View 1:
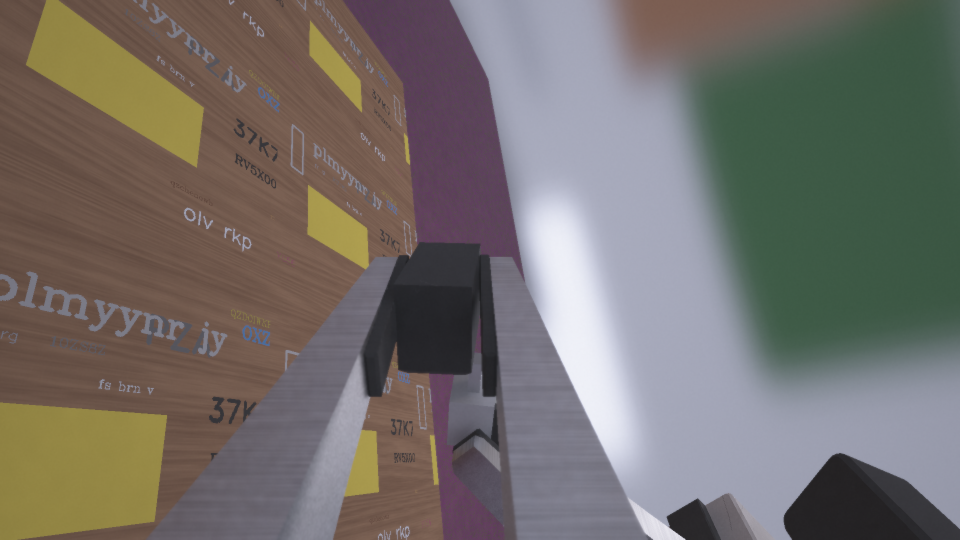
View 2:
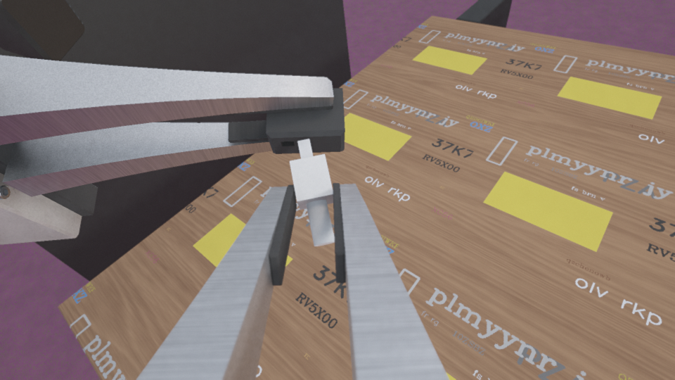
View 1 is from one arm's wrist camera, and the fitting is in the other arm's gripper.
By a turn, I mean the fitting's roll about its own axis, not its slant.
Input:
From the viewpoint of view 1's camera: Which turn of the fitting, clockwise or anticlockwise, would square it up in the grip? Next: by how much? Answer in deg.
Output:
0°
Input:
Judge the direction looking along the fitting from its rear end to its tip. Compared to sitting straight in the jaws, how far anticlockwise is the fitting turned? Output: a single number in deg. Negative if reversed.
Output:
0
